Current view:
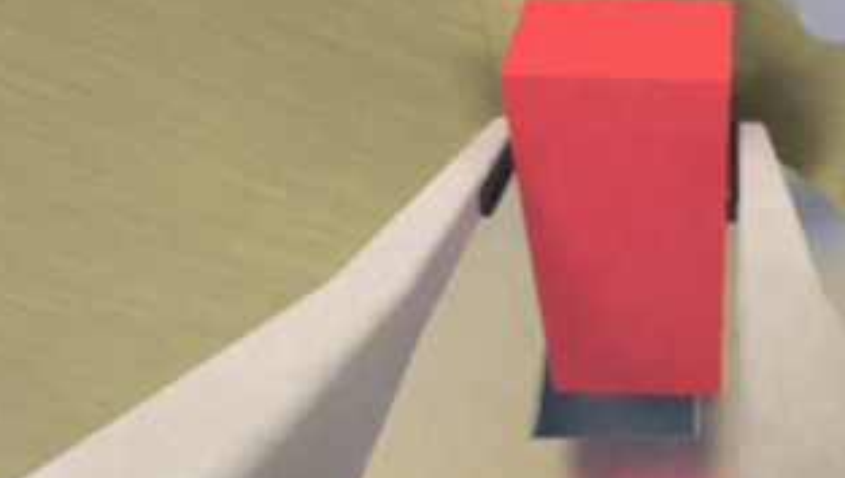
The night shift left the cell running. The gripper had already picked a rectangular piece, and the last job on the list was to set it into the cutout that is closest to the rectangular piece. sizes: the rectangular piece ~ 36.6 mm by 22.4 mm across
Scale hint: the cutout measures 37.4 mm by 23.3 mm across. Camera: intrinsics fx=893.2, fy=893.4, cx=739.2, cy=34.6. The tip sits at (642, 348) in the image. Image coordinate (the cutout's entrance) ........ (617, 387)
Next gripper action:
Twist the rectangular piece 2.4° counterclockwise, as seen from its rear end. Move the rectangular piece 6.5 mm left and 1.2 mm to the far side. Then push it straight in.

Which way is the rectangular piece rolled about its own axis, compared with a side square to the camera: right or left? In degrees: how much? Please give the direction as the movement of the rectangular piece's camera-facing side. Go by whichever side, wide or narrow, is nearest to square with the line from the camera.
8.4° left
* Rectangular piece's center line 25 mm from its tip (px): (637, 278)
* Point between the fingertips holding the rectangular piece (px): (630, 129)
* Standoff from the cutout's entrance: 16.3 mm
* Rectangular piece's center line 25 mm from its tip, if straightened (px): (637, 278)
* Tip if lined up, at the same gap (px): (613, 347)
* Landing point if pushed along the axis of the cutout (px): (644, 387)
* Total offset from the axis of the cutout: 6.6 mm
